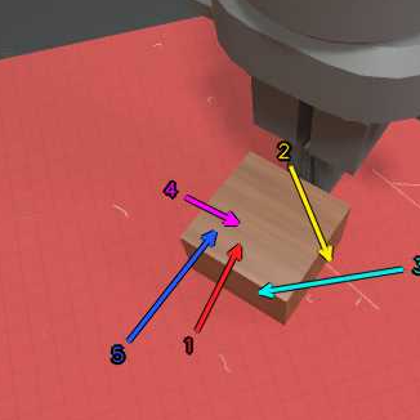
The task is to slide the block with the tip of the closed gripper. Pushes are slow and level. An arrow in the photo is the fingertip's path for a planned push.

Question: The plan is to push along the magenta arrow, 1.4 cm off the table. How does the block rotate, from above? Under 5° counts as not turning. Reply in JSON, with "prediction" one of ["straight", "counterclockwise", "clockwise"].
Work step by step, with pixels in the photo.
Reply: The push goes from [186, 197] to [236, 222].
In the photo, it goes mostly right.
The center of mass is at [267, 239].
The push's line passes through the center of mass.
Pushing right, through the center of mass, slides it with almost no turn.
Answer: {"prediction": "straight"}
